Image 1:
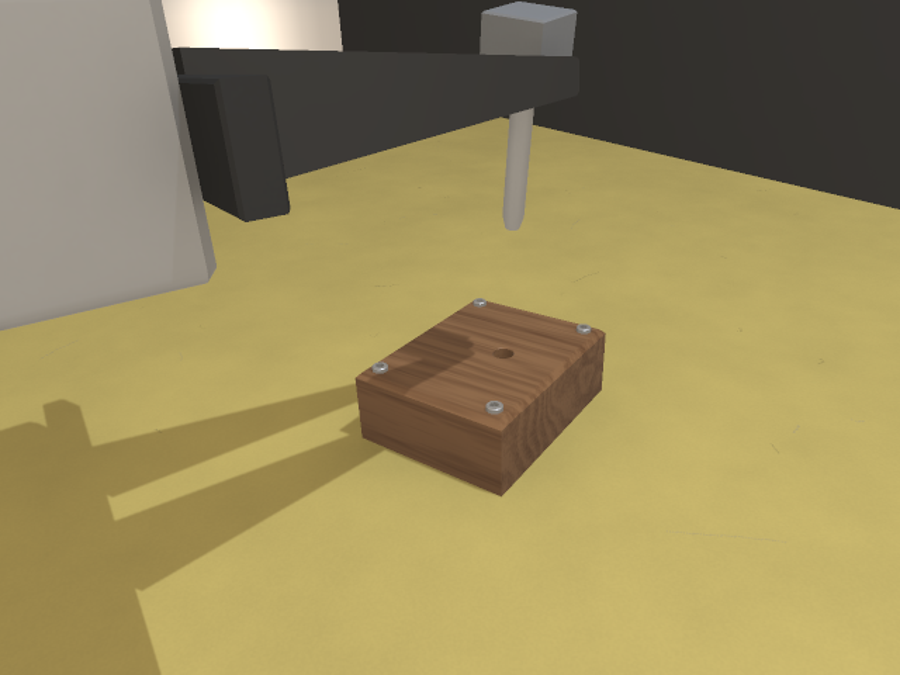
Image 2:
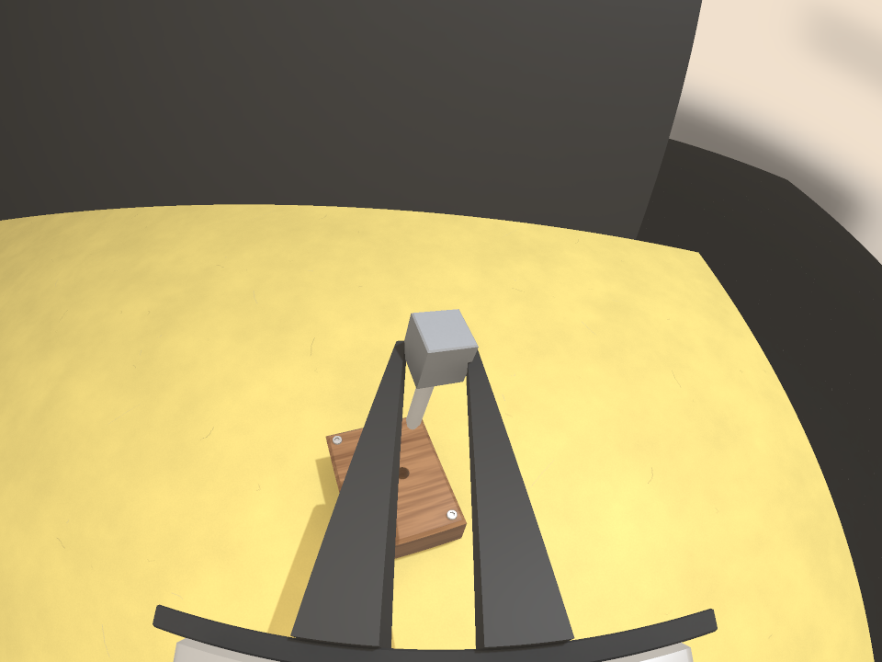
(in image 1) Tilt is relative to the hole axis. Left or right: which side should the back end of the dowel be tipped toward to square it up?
Left
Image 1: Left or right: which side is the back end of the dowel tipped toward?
Right
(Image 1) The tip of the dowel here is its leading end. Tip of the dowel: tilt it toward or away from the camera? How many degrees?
Toward, 8°
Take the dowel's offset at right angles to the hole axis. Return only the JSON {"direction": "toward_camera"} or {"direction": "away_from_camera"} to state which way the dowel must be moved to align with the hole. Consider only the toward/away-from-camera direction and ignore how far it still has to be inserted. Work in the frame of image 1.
{"direction": "away_from_camera"}
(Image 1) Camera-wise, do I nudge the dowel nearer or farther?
farther
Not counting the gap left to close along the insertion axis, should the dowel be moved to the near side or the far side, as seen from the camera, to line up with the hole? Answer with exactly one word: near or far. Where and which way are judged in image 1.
far
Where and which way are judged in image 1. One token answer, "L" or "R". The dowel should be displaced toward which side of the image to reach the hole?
L
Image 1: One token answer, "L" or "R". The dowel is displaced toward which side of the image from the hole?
R
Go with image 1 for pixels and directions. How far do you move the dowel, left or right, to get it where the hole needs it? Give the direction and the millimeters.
2.7 mm left
